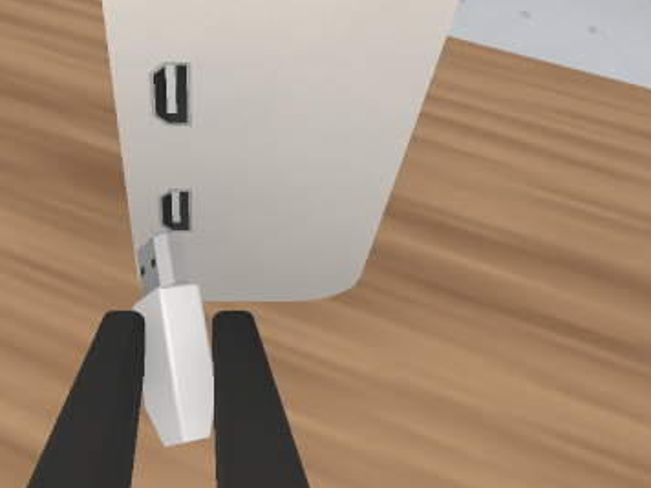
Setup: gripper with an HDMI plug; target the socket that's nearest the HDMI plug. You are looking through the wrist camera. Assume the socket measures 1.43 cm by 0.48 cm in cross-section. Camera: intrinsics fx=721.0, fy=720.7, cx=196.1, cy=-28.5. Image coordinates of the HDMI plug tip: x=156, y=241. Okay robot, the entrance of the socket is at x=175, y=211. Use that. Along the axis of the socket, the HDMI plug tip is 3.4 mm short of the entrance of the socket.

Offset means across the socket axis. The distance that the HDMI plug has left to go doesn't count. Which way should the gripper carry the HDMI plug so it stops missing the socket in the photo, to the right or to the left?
It should carry it to the right.

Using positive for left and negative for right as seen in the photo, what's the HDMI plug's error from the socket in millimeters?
+3.4 mm

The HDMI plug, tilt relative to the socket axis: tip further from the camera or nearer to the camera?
Nearer

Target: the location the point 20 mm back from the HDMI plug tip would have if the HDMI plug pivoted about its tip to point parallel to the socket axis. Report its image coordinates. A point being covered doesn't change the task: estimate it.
x=151, y=358

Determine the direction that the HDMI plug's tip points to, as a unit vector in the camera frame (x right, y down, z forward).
[-0.19, -0.83, 0.53]

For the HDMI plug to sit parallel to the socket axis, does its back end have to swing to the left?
Yes

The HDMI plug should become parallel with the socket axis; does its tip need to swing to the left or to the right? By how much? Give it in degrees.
11° right

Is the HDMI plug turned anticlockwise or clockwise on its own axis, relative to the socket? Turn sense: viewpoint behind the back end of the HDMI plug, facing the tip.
Clockwise

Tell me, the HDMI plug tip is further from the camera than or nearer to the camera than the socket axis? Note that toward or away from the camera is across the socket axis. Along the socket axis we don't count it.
Further

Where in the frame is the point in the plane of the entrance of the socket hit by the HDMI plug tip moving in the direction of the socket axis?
x=156, y=224

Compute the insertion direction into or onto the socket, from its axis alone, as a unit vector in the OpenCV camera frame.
[0.00, -0.69, 0.73]

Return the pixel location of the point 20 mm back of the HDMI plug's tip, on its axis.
x=174, y=362

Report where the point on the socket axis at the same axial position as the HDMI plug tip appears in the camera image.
x=175, y=228
